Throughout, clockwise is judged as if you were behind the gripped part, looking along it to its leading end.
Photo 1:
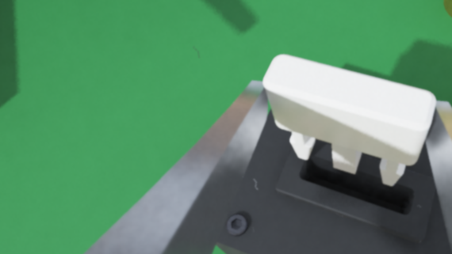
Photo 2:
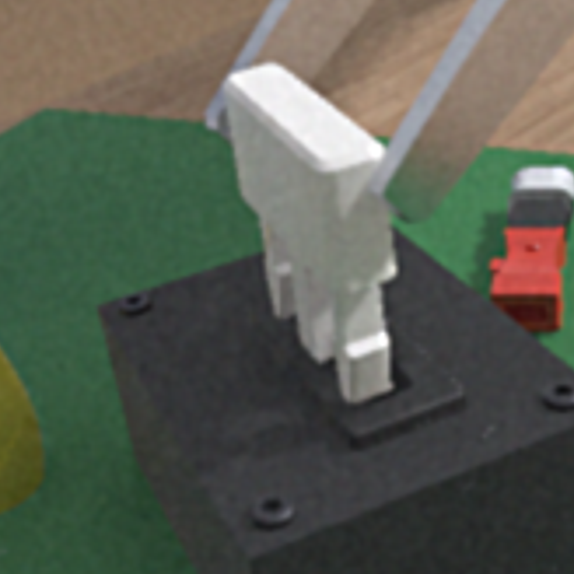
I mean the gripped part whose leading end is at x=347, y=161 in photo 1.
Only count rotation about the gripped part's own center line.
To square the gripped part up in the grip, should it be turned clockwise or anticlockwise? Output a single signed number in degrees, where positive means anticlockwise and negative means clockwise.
+12.7
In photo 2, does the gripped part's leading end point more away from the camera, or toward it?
away
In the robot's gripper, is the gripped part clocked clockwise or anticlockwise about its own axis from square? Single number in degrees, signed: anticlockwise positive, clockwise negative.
-12.7
